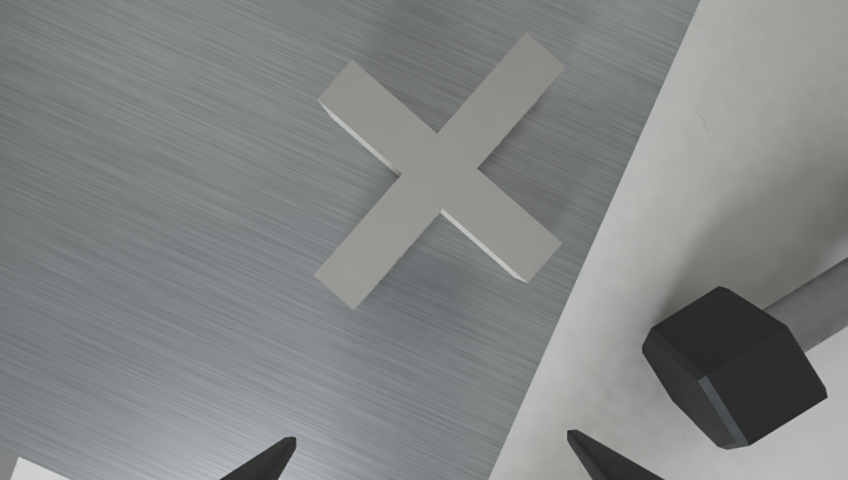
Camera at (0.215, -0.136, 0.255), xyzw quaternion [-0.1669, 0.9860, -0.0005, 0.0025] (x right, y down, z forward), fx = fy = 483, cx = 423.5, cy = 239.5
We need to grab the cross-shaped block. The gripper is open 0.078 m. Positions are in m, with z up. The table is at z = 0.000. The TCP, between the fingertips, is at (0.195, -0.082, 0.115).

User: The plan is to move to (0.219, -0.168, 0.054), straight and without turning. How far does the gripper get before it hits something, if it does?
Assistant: All the way
